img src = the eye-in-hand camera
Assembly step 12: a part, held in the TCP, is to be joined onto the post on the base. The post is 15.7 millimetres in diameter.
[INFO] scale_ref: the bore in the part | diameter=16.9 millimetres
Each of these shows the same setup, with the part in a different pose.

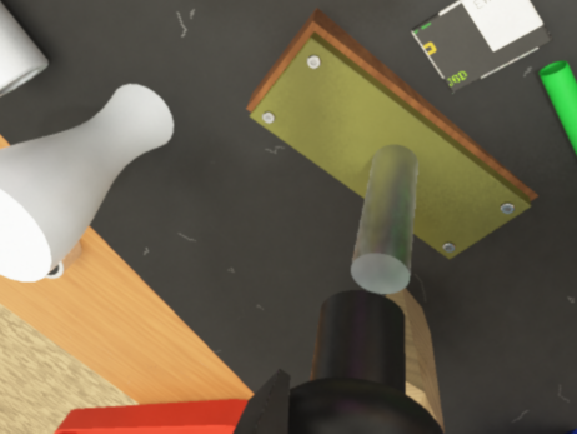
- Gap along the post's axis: 11.0 mm

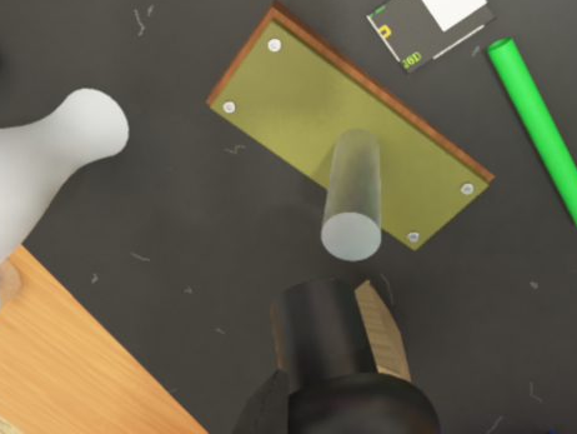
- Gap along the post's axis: 13.9 mm

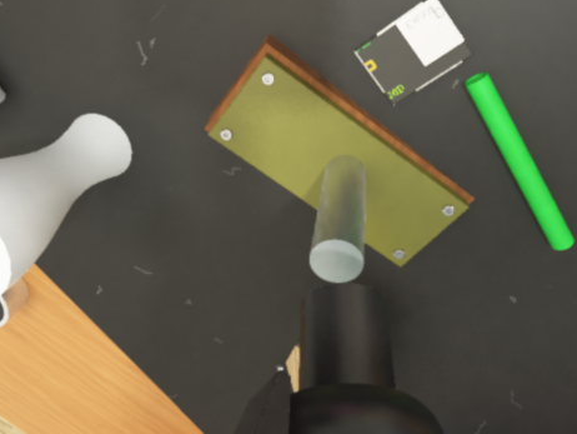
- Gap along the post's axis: 19.4 mm

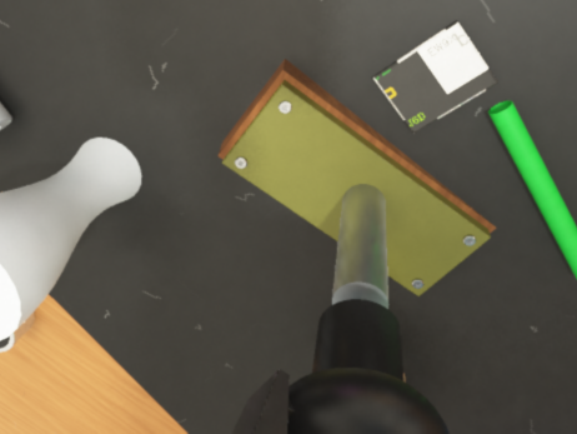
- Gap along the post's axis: 8.9 mm

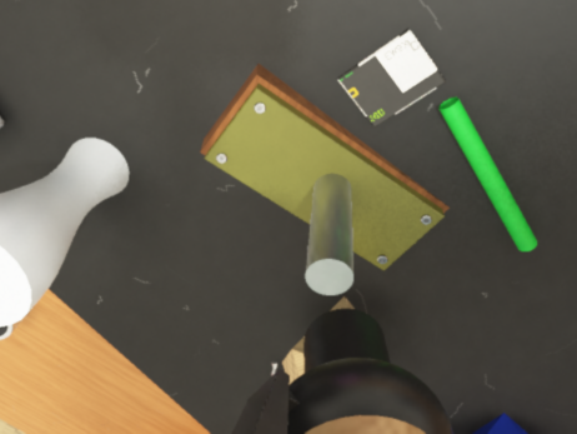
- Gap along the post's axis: 29.6 mm
